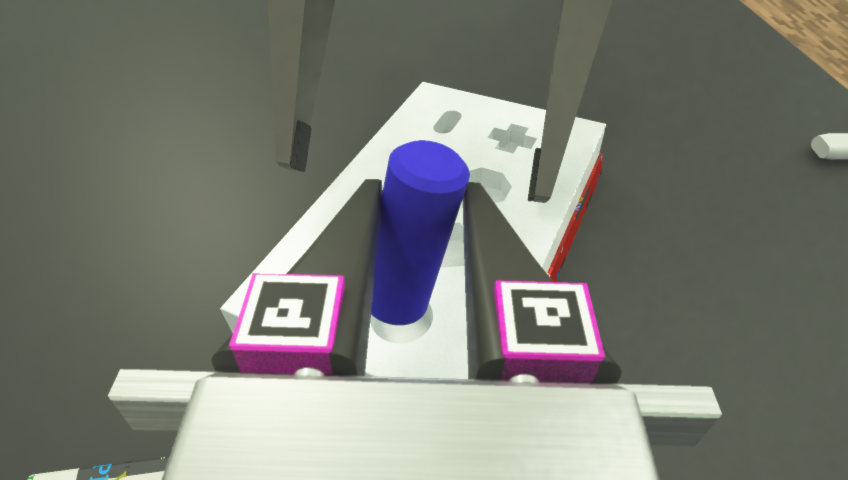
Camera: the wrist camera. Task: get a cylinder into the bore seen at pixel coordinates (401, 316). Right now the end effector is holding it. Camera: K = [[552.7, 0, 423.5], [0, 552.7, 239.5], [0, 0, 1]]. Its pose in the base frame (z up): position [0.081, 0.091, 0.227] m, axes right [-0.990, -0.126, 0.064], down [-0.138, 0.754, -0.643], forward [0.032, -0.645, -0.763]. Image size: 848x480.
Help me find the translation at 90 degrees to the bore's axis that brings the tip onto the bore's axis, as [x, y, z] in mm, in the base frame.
[2.2, -15.0, -0.8]
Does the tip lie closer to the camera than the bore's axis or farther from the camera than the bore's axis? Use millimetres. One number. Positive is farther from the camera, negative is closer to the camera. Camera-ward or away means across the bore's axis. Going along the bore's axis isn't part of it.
-15.1
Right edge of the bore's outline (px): [432, 312]
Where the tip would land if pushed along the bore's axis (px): [401, 352]
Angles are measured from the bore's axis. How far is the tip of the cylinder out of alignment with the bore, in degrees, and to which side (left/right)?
14 degrees, left
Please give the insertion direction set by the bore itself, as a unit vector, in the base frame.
[-0.11, 0.04, -0.99]
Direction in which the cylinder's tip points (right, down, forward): [-0.20, 0.71, 0.68]
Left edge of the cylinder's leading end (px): [368, 302]
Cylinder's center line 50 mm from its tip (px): [427, 174]
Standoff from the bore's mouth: 28.6 mm
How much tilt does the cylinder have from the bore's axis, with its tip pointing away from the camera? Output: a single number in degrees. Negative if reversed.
-1
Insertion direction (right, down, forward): [0.04, 0.68, 0.73]
